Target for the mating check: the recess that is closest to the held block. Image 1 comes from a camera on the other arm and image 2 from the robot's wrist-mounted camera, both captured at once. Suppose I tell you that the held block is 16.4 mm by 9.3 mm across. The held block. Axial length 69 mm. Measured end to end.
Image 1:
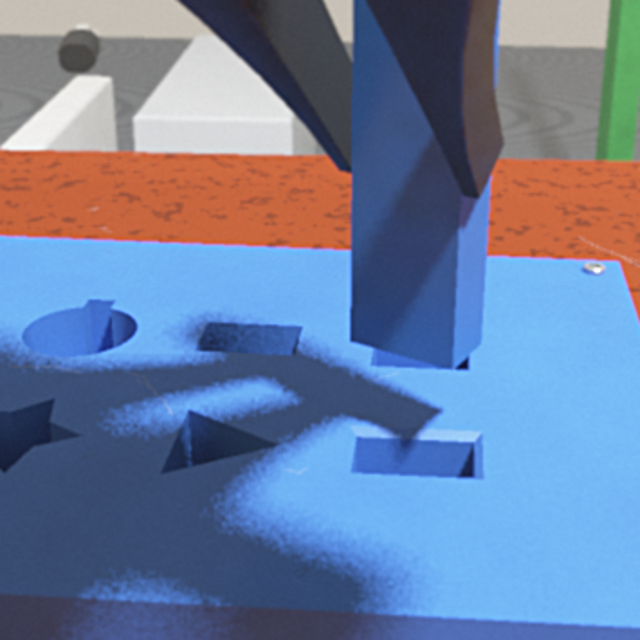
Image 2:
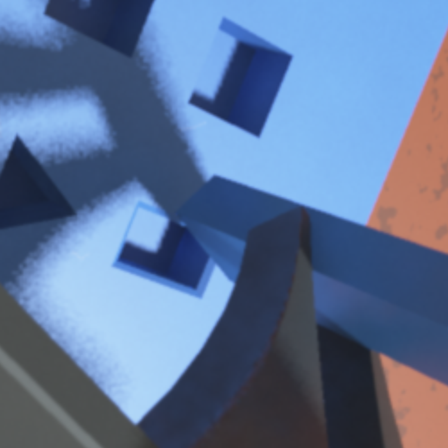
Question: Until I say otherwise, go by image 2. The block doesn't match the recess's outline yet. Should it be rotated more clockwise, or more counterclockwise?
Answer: It should be rotated more counterclockwise.

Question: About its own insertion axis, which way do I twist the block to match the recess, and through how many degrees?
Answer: Counterclockwise, through 26 degrees.

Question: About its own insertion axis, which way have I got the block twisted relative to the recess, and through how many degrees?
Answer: Clockwise, through 26 degrees.

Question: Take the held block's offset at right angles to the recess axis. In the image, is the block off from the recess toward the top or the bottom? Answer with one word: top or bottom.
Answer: top

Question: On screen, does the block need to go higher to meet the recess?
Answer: No

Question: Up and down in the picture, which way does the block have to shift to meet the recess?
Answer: Down
